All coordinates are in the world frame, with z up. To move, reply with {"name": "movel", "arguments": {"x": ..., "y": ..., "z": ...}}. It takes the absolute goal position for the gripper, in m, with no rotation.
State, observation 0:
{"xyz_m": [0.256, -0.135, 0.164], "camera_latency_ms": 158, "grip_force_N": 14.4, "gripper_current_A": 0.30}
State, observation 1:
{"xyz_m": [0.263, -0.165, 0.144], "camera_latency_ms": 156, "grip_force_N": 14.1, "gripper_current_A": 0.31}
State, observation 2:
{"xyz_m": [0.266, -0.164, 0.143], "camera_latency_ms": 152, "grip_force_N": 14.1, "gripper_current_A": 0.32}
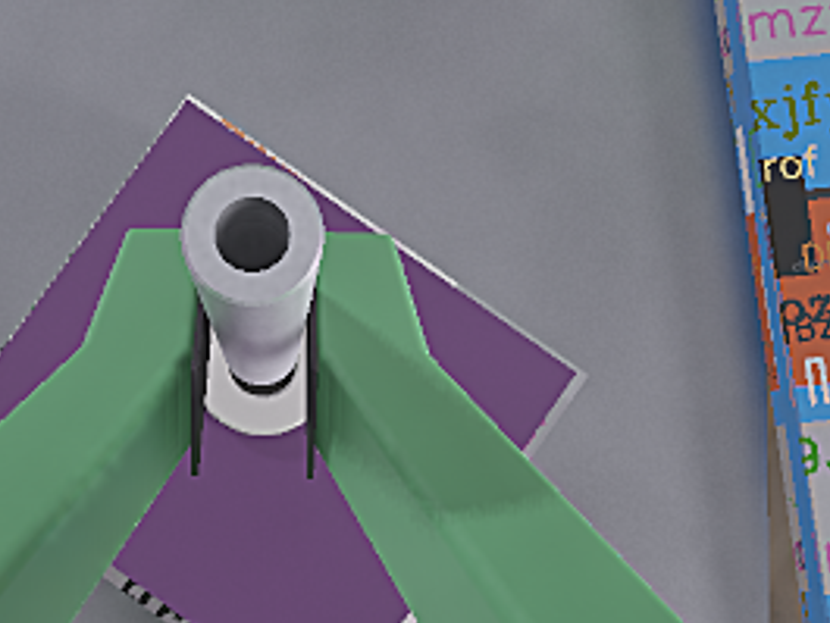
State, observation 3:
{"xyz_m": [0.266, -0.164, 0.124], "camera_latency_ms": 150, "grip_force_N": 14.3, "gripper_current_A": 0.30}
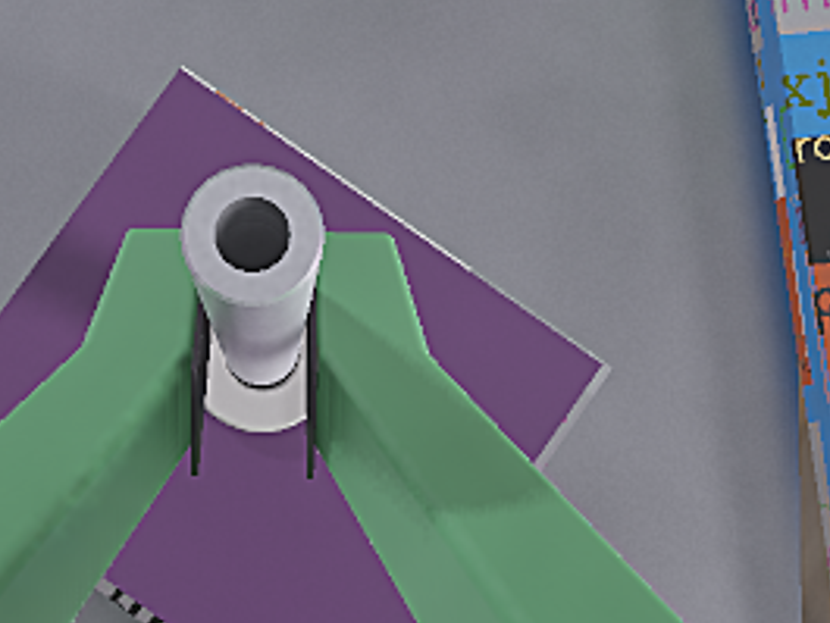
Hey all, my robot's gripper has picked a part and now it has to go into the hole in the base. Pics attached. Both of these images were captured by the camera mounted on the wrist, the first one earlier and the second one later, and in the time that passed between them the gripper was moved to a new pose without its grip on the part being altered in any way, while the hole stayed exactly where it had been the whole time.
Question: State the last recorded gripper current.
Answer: 0.30 A
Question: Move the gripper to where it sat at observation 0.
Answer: {"name": "movel", "arguments": {"x": 0.256, "y": -0.135, "z": 0.164}}
